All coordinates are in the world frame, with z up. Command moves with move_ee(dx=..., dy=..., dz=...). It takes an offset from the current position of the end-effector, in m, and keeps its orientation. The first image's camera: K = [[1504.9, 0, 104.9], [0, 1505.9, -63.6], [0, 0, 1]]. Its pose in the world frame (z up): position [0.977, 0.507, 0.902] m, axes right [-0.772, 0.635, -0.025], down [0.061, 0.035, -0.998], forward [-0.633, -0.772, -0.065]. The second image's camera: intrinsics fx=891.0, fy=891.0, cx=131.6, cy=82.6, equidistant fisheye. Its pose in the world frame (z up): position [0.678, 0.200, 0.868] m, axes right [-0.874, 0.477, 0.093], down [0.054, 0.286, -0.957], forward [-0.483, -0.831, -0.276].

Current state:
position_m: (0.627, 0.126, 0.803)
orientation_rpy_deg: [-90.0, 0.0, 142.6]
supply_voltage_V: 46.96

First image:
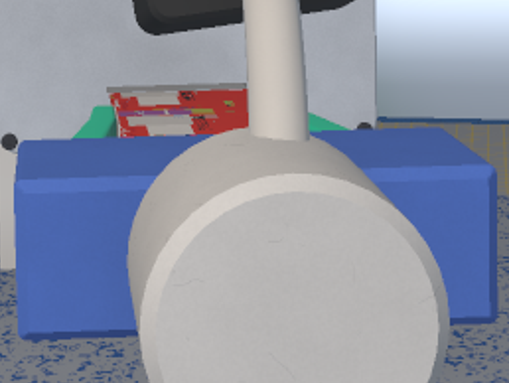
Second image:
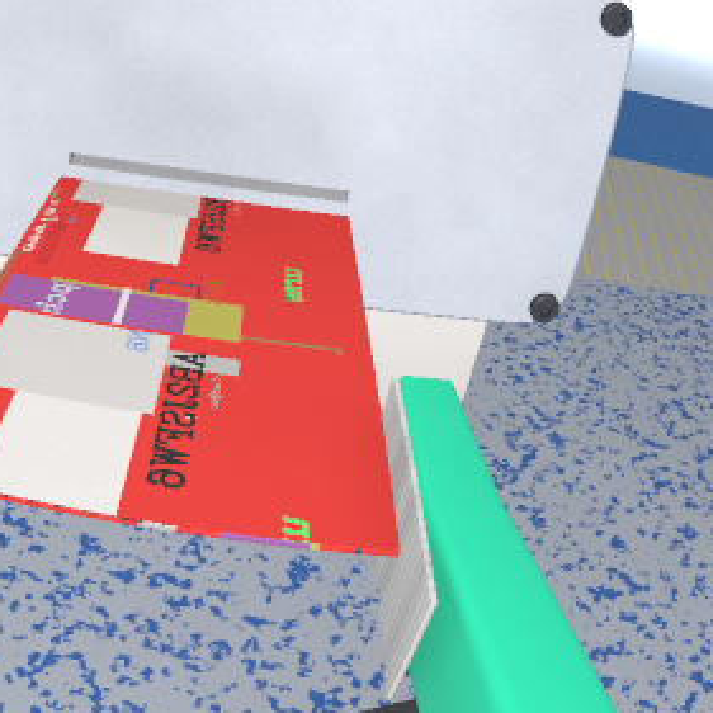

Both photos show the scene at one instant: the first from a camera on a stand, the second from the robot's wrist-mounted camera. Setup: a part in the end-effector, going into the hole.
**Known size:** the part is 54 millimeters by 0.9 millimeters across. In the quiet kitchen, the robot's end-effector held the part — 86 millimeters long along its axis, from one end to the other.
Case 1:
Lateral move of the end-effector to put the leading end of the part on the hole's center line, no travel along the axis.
move_ee(dx=0.000, dy=0.000, dz=0.000)
